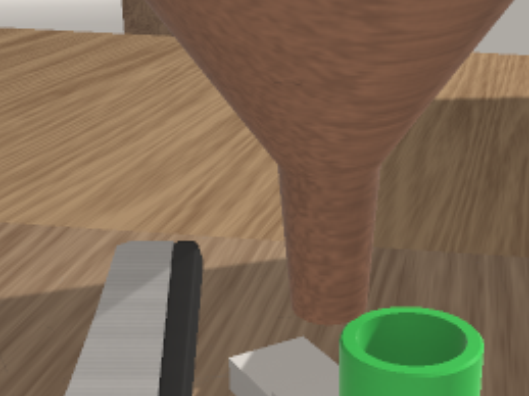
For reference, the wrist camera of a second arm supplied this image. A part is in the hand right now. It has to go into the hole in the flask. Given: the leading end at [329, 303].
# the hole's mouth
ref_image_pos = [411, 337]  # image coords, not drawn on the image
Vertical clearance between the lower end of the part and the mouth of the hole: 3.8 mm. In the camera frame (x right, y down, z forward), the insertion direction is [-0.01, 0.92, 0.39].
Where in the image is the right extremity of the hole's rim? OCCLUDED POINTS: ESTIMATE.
[467, 339]
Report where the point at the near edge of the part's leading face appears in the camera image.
[326, 325]
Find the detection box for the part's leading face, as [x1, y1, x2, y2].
[291, 282, 366, 325]
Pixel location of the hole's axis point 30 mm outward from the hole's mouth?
[420, 130]
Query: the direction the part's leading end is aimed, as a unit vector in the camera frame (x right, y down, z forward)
[-0.01, 0.86, 0.51]
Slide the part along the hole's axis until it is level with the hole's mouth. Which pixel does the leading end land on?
[328, 326]
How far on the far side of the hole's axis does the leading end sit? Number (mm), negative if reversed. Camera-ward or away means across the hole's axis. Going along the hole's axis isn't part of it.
2.7
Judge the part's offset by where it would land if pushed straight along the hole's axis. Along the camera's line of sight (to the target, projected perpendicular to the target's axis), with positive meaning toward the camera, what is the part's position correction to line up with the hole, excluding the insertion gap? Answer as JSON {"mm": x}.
{"mm": 2.7}
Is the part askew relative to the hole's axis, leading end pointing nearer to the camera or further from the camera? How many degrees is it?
7.8° further
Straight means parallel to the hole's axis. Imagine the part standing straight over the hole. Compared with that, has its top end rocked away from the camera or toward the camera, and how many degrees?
Toward the camera, 7.8 degrees.
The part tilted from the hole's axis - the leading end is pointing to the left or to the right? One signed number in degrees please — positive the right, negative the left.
-0.2
